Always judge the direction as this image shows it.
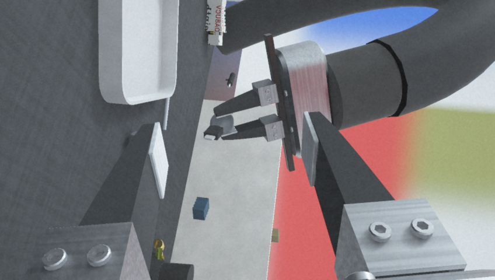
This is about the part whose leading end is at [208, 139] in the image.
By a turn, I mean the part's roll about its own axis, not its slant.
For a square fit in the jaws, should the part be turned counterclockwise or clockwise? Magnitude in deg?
Counterclockwise, 13°
